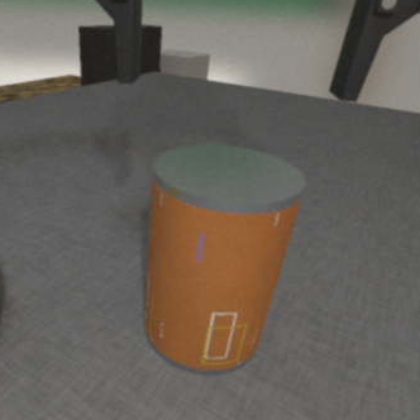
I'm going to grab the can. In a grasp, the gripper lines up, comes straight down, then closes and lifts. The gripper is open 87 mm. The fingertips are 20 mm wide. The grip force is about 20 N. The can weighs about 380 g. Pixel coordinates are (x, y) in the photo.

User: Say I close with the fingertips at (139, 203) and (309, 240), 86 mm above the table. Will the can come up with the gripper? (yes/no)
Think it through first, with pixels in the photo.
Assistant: Way in: clear.
The fingers overlap it by 24 mm from their tips.
Width at the pads: 73 mm
Once gripped, the pads press on it head-on.
Weight: about 380 g
Center of mass: (212, 259), 10 mm horizontally from the middle of where it's gripped
The pads can hold that.
Answer: yes
